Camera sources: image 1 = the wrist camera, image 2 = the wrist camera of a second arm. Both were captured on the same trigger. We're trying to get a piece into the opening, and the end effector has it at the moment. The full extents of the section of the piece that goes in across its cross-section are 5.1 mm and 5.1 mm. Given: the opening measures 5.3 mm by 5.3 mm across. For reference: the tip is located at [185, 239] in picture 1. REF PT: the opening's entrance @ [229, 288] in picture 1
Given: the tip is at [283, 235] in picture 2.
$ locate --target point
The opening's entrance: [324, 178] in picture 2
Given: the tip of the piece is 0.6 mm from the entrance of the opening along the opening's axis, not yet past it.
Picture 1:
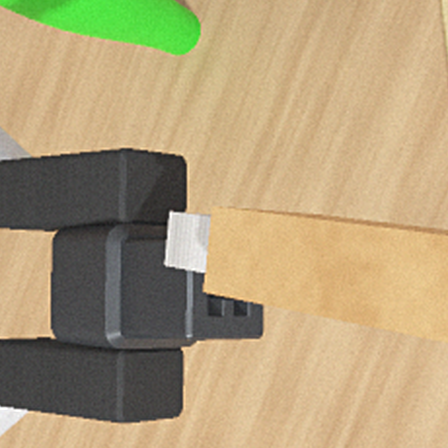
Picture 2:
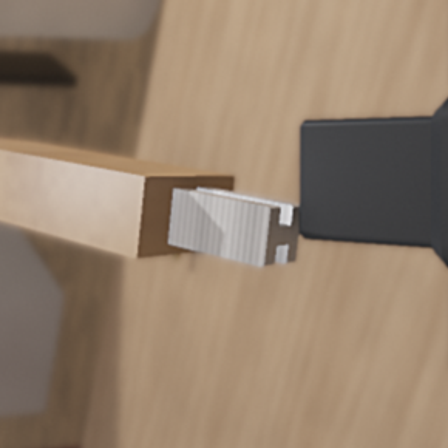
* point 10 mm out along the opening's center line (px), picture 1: [300, 290]
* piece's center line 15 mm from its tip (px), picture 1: [303, 258]
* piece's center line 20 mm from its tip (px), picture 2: [110, 198]
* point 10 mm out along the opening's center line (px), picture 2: [225, 176]
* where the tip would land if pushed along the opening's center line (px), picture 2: [290, 236]
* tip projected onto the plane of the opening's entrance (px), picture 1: [181, 239]

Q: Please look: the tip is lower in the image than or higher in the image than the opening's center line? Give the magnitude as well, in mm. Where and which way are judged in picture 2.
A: lower, 5.1 mm

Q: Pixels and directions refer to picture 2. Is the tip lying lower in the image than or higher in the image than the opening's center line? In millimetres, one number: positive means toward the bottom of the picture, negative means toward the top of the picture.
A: +5.1

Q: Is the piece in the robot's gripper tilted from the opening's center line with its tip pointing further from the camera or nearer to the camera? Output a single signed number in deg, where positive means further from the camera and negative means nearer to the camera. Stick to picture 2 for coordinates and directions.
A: -4

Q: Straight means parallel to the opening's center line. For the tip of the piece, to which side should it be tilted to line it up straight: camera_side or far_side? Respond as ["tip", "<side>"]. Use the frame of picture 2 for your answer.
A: ["tip", "far_side"]

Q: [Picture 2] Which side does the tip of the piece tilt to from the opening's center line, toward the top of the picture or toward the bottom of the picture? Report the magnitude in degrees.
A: down, 7°

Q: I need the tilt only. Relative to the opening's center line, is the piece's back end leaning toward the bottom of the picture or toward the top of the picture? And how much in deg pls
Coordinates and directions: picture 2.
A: up, 7°

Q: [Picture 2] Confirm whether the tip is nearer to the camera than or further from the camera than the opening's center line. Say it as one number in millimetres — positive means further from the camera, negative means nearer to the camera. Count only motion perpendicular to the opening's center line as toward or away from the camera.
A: -5.9

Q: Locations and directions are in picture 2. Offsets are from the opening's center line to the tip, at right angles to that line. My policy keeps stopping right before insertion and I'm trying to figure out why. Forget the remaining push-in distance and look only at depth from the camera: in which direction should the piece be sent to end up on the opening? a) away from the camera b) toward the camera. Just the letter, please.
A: a

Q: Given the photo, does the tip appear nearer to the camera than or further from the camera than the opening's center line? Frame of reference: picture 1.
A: nearer

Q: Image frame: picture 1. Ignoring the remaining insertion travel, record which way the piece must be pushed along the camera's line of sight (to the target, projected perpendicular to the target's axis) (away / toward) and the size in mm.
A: Away, 6.0 mm
